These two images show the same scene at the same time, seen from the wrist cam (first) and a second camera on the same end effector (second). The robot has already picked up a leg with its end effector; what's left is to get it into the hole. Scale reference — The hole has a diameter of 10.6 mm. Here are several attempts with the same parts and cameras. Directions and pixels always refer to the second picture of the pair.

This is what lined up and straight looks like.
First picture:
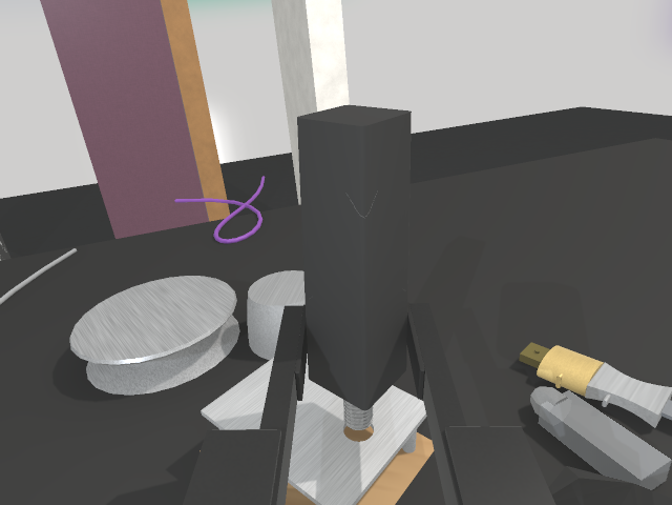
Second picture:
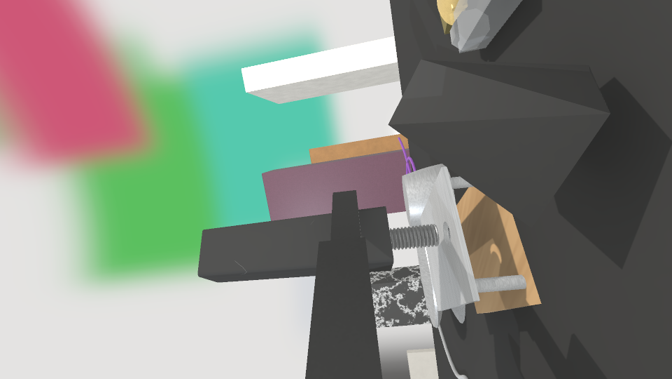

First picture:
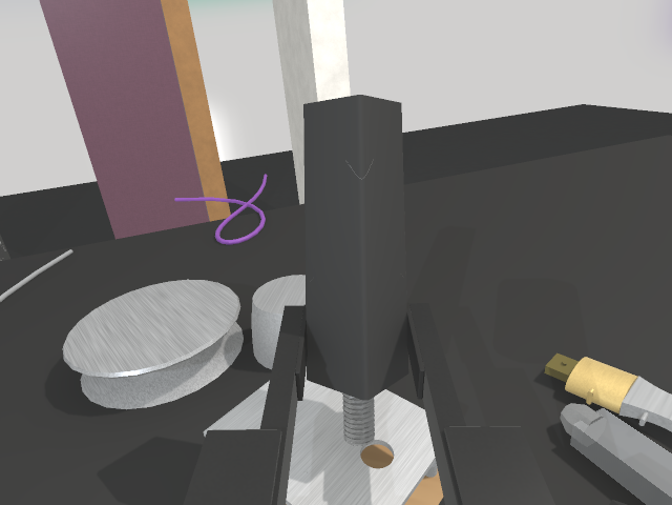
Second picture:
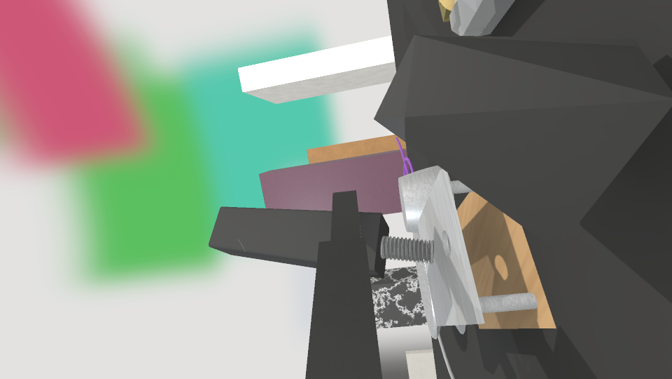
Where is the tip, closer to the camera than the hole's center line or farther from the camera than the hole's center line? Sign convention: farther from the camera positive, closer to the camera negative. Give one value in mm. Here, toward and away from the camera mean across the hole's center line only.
5
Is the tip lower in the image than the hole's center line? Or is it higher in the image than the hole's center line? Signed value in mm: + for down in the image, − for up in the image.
3
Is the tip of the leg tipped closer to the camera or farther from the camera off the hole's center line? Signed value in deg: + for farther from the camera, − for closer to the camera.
-14.2
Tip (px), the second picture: (433, 252)
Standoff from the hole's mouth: 4 mm

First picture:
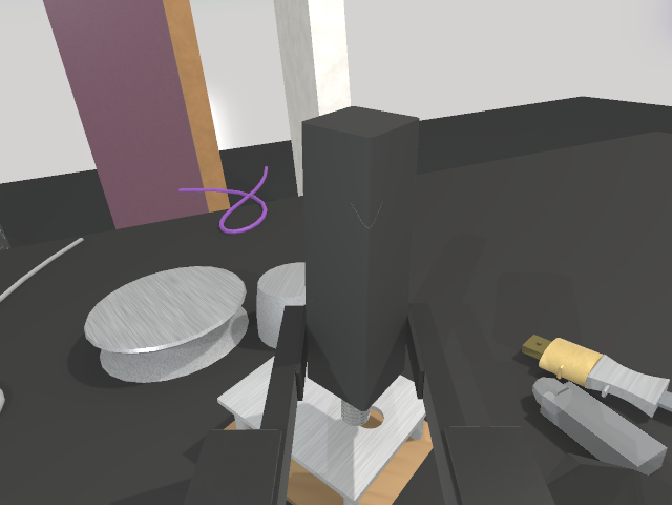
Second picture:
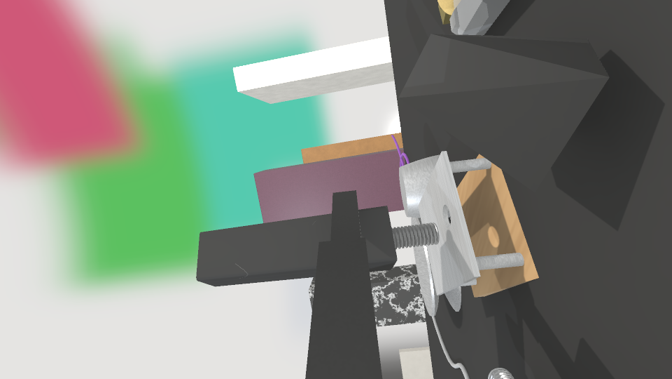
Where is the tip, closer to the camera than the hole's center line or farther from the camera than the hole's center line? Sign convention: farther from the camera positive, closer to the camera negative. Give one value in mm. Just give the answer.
-1
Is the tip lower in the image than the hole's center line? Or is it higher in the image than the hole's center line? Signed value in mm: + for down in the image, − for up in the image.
7
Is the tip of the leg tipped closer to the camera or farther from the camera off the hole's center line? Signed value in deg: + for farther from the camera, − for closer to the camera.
2.2
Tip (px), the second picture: (435, 233)
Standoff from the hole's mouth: 6 mm

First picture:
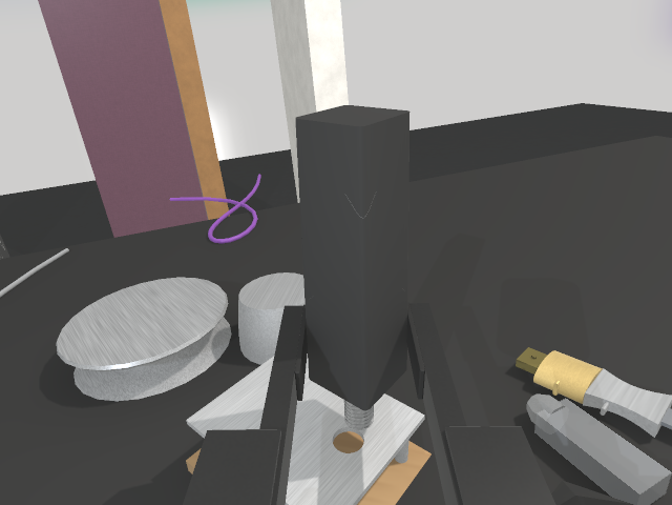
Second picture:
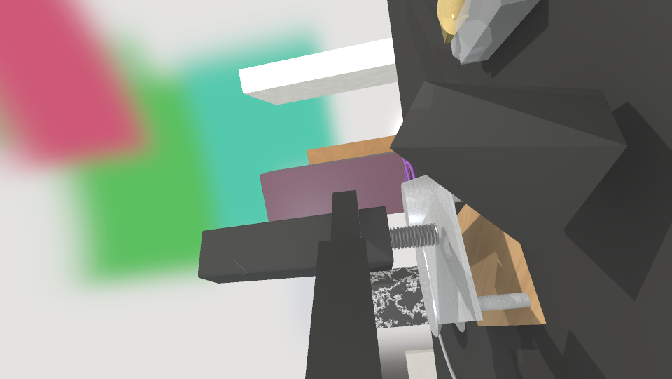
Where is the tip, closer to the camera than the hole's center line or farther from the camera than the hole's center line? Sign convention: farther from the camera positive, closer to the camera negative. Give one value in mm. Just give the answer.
2
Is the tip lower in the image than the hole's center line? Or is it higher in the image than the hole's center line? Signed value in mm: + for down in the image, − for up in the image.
-6
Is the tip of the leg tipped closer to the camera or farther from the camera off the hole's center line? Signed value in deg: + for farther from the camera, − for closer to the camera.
-0.4
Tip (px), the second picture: (436, 234)
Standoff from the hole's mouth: 3 mm

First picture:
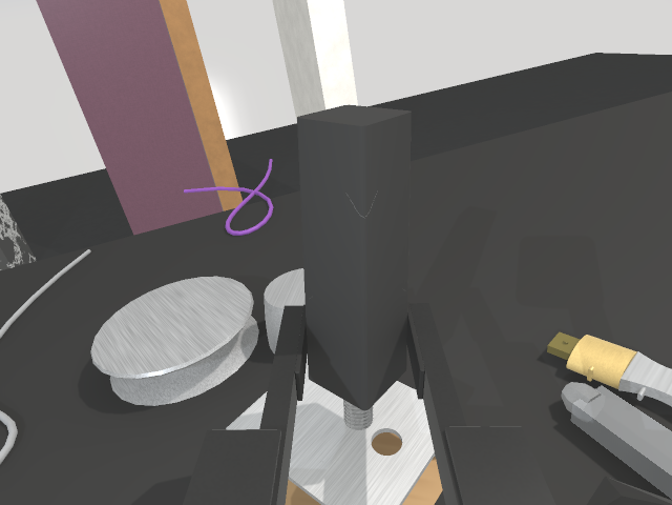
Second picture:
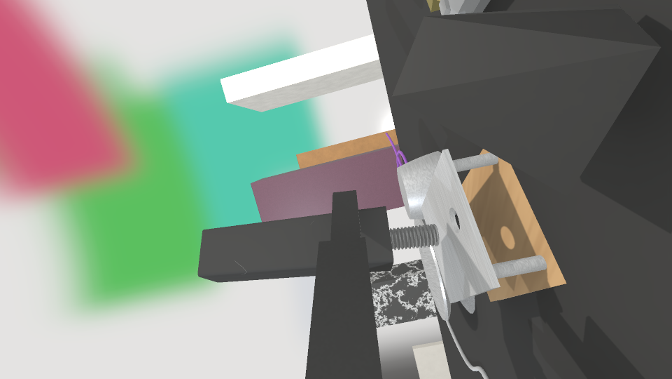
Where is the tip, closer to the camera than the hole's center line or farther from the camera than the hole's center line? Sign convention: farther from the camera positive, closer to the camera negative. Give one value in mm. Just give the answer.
9
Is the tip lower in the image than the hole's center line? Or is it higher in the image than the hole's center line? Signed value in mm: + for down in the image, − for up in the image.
4
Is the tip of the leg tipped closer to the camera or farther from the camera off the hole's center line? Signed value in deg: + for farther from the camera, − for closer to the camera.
-0.8
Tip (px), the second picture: (436, 234)
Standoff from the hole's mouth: 6 mm

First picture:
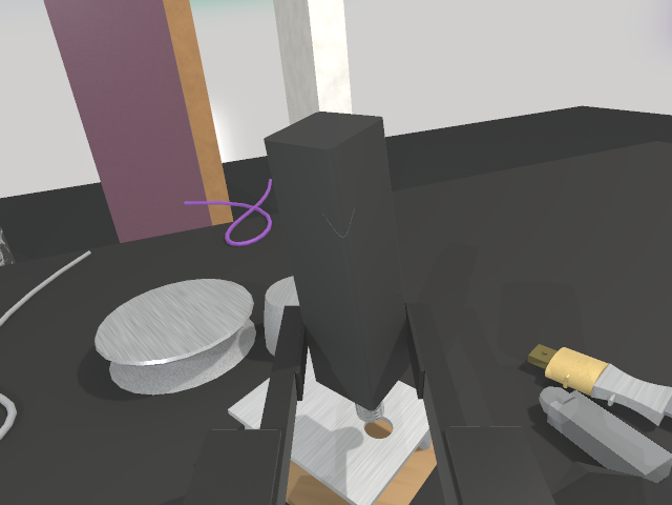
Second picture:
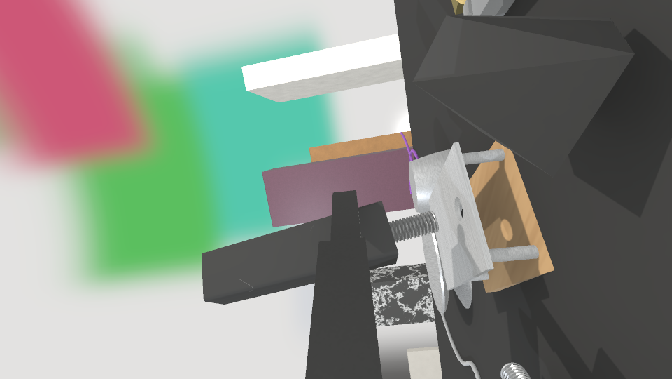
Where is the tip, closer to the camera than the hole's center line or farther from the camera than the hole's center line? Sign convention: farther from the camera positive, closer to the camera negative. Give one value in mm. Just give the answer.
-1
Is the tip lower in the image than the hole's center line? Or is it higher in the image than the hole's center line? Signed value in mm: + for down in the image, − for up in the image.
4
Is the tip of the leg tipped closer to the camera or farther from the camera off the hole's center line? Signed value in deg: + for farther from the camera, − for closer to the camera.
1.4
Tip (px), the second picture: (434, 221)
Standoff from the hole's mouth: 11 mm
